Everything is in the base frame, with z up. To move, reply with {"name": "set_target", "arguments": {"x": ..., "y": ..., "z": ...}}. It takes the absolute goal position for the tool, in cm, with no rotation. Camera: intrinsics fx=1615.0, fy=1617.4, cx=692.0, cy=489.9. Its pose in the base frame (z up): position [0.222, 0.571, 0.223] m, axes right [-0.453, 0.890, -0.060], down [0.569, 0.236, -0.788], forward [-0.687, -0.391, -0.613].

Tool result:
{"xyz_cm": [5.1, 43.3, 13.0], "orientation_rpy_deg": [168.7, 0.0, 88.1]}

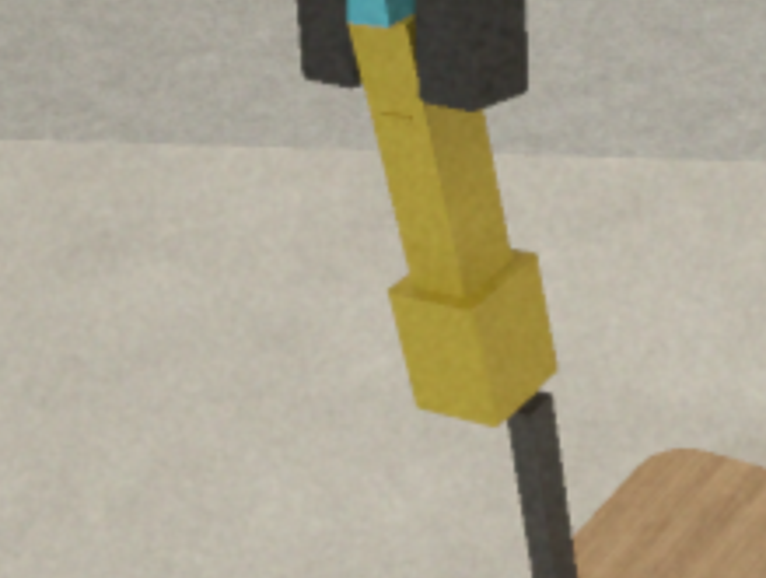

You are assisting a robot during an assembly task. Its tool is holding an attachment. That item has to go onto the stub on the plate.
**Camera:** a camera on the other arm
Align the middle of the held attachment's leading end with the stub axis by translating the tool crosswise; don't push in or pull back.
{"name": "set_target", "arguments": {"x": 4.8, "y": 43.8, "z": 13.0}}
